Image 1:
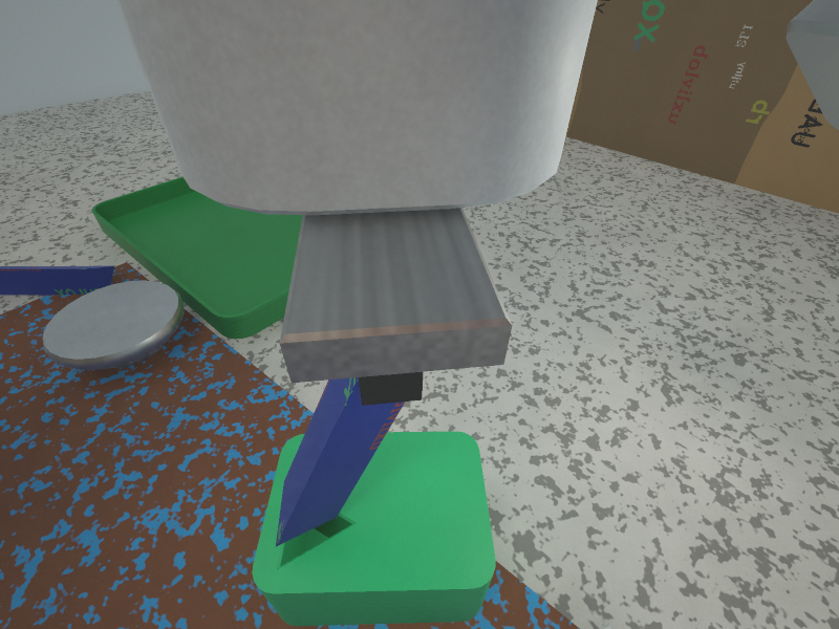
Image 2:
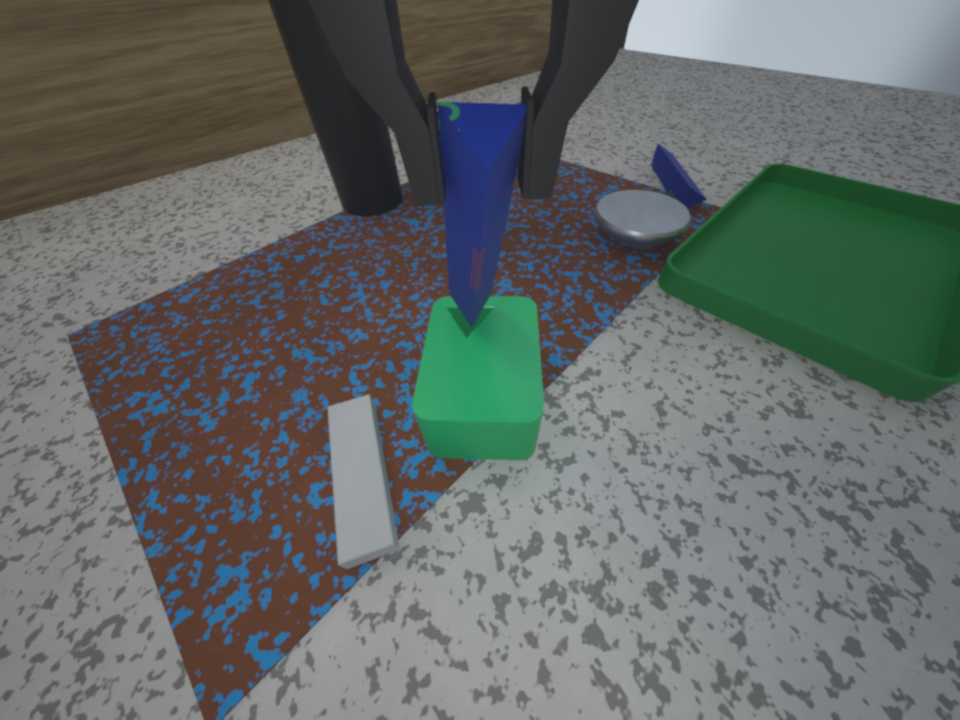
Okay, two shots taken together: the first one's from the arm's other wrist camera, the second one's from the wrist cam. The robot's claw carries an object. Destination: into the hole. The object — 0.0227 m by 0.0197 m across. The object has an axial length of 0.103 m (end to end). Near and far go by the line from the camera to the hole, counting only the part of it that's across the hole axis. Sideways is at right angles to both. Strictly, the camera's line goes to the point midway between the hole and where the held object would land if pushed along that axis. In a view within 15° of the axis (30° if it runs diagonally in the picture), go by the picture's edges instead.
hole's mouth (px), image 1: [309, 524]
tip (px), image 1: [299, 513]
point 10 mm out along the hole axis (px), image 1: [304, 511]
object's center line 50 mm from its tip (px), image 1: [346, 420]
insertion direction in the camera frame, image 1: [-0.01, 0.75, 0.66]
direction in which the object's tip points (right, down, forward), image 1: [-0.41, 0.76, 0.50]
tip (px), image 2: [470, 304]
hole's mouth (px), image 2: [468, 316]
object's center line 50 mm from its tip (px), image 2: [475, 251]
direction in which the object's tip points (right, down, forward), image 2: [-0.06, 0.26, 0.96]
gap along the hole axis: 5.5 mm
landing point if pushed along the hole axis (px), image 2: [471, 312]
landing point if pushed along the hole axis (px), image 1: [302, 520]
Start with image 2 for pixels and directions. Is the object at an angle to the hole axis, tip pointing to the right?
no
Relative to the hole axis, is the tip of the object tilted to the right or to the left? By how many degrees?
left, 4°
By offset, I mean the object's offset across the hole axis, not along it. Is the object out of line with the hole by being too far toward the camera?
No
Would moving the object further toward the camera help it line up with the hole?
Yes
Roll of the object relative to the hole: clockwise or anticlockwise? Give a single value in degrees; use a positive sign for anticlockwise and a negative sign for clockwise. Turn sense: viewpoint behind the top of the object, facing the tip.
+6
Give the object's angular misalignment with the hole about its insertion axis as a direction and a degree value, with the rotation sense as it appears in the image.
anticlockwise 6 deg
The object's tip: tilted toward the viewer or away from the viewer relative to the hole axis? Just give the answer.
away
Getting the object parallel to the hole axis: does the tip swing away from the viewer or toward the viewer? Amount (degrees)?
toward, 25°
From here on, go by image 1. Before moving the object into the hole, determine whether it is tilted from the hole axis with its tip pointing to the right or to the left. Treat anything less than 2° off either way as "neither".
left
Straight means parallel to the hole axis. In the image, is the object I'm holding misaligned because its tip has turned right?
No
